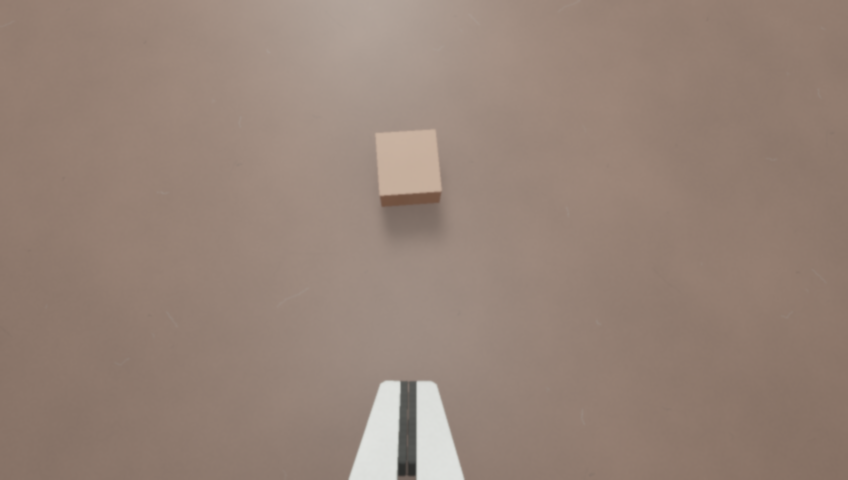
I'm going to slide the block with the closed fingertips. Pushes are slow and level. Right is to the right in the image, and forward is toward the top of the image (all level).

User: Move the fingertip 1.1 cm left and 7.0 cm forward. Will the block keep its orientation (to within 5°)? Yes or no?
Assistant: No

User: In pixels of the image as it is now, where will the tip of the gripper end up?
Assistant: (377, 172)

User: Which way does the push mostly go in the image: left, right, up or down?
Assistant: up

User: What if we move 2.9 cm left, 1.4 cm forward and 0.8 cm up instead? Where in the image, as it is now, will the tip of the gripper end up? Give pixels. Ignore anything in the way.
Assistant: (309, 338)

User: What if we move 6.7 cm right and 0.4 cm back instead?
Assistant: (628, 399)

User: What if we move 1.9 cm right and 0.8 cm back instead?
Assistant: (470, 414)
